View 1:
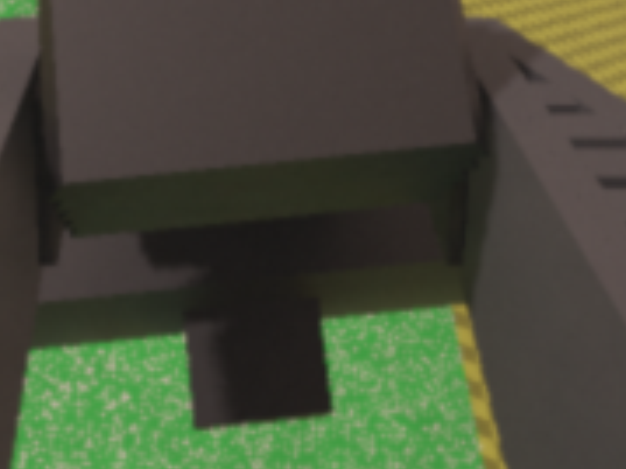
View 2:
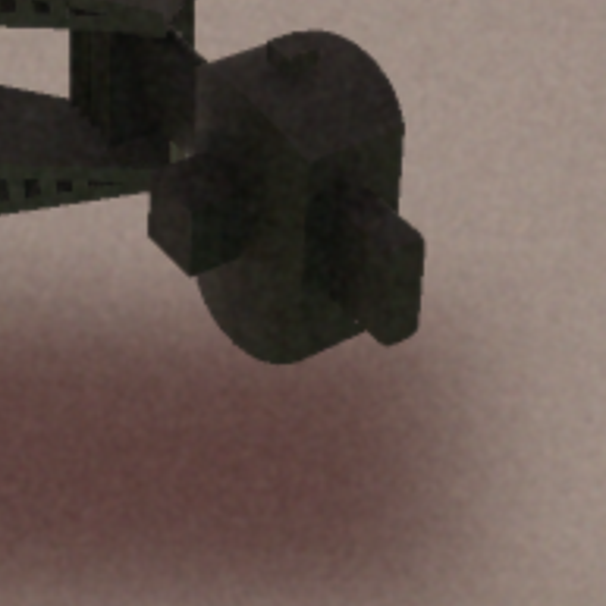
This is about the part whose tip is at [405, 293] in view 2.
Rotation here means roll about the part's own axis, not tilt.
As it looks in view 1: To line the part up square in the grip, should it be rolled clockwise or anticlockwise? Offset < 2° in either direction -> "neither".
clockwise

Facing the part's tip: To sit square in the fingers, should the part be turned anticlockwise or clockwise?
anticlockwise
